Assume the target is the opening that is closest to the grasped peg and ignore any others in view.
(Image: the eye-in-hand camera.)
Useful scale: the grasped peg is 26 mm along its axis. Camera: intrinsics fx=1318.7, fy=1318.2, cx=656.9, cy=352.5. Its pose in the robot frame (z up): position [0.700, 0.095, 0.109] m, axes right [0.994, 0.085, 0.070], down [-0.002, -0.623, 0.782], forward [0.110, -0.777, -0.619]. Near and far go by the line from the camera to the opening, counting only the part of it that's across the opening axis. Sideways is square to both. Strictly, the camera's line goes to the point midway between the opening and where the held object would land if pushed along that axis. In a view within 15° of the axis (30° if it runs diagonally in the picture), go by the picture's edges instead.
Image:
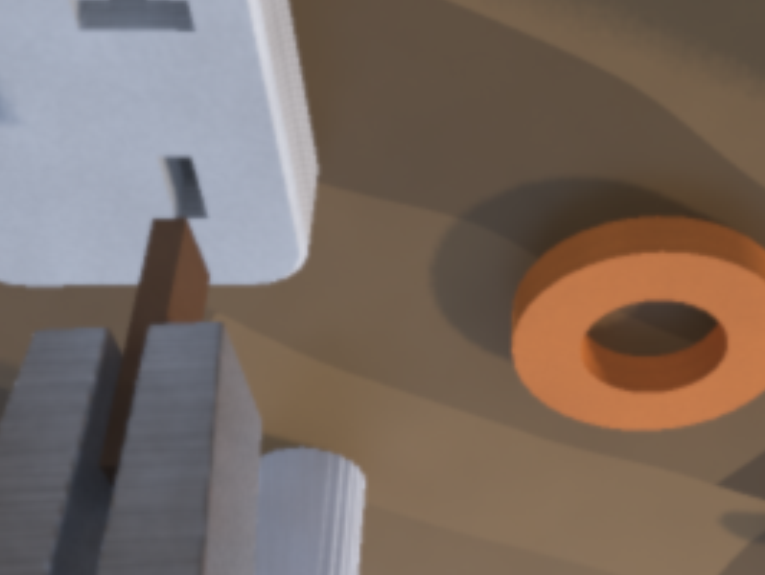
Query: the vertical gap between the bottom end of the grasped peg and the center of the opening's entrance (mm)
10.1 mm

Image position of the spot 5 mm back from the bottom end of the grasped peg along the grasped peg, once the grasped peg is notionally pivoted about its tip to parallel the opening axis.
(173, 288)

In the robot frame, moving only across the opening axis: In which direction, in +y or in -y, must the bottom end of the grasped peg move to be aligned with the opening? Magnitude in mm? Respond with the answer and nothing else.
-y, 2.3 mm

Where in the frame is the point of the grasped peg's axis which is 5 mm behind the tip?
(174, 290)

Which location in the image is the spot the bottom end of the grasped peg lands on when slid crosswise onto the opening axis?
(166, 264)

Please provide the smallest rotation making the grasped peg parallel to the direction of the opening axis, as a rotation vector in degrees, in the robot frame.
[-2, 0, 0]

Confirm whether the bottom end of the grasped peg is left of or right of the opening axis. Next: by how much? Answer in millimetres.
Right, 1.0 mm

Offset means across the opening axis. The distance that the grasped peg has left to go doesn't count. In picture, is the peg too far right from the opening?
Yes

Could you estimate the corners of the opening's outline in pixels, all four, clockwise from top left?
(156, 156), (191, 156), (208, 218), (175, 218)

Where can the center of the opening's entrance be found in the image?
(183, 188)

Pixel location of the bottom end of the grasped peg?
(182, 248)

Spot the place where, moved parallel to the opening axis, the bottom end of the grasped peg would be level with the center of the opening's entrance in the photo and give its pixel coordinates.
(198, 171)

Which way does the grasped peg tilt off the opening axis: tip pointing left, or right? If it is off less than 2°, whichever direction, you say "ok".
ok

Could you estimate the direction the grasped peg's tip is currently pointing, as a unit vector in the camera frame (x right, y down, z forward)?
[-0.06, -0.81, 0.59]

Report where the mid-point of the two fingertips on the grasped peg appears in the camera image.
(153, 379)

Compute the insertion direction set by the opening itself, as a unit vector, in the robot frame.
[0.00, 0.00, -1.00]

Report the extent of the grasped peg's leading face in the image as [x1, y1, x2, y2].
[152, 217, 210, 277]

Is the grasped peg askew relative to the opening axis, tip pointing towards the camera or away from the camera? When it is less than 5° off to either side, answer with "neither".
neither

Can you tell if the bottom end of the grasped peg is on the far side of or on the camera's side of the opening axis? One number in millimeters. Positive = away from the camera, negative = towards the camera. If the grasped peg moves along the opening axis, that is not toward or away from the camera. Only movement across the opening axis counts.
-2.7

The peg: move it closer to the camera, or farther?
Farther
